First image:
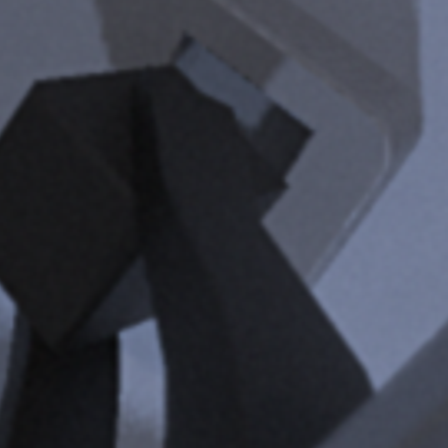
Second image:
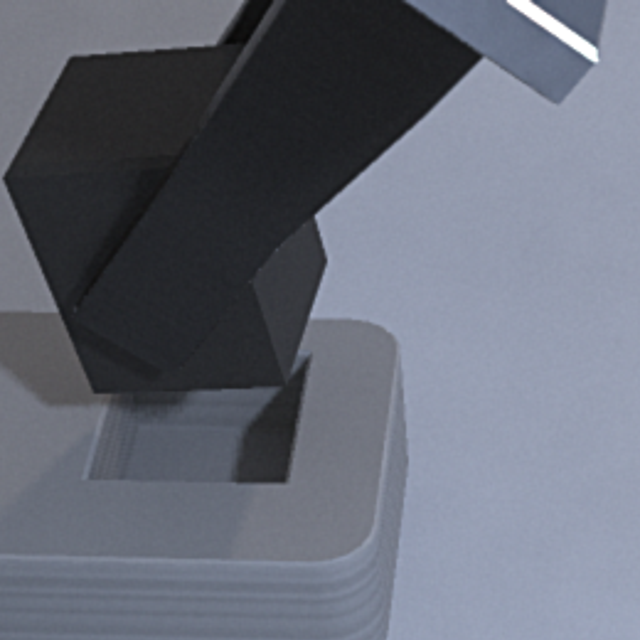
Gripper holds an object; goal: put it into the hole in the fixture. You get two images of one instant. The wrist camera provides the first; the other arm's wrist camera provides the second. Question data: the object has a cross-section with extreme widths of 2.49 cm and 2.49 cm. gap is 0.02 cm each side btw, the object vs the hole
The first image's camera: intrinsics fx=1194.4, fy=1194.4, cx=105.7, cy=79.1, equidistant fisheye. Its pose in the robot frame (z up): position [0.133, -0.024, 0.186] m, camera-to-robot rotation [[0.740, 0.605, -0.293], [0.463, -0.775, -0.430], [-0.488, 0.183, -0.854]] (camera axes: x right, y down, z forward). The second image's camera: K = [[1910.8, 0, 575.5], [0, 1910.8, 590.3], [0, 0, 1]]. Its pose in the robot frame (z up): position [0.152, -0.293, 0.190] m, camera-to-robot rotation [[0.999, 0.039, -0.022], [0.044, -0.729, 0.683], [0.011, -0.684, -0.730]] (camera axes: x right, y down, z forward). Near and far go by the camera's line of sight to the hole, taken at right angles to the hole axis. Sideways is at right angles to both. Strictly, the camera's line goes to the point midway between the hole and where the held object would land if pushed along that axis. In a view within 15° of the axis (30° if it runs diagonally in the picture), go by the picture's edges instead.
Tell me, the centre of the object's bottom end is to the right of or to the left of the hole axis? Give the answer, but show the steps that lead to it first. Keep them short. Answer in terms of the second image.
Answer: Leading end at (215, 331), hole at (201, 412)
Gap along the axis ≈ 13.9 mm
Pushed straight in, it lands at (229, 413)
Its miss has a component of 27.6 px to the right
Scale that way ≈ 7.66 px/mm
Offset = 27.6 / 7.66 = 3.6 mm
Final answer: right
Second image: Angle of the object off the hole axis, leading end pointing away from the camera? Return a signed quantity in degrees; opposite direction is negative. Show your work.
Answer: If it were straight, the object would be seen about 51° from end-on
It's seen about 55° from end-on
Its rear end leans 55 - 51 = 4° further from the camera, so its leading end points nearer to the camera
Final answer: -4
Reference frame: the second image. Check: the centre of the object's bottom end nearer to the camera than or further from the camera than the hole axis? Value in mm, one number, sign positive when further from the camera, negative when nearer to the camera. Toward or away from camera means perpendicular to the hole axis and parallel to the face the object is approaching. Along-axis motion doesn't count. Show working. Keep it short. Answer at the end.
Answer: The second image: leading end at (215, 331), hole at (201, 412)
The first image: leading end at (186, 183), hole at (206, 145)
Let g be the gap along the axis, d the offset away from the second image's camera, and s the offset to the right in the second image
s ≈ 3.6 mm
In the second image it looks 9.8 mm out along the axis: 0.76 g + 0.65 d - 0.01 s = 9.8
In the first image it looks 5.3 mm out along the axis: 0.47 g - 0.67 d - 0.57 s = 5.3
Solving: g = 14.0 mm, d = -1.2 mm
Final answer: -1.2
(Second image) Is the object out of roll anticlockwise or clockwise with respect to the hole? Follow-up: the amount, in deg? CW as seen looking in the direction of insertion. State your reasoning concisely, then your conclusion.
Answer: Across its leading end, its midline runs from (131, 335) to (302, 327)
Matched to the hole, that would run from (129, 340) to (303, 322)
So it's rolled about 5° clockwise
Final answer: 5 degrees clockwise
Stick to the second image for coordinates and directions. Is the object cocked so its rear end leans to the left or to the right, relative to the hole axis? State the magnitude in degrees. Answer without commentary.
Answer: 8 degrees left
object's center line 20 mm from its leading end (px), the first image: (105, 205)
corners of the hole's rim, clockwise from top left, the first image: (182, 33), (312, 131), (229, 254), (109, 158)
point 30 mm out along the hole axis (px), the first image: (114, 196)
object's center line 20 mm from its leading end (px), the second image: (169, 200)
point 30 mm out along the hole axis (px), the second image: (168, 226)
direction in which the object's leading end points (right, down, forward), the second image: [0.15, 0.69, 0.71]
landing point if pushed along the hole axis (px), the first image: (224, 160)
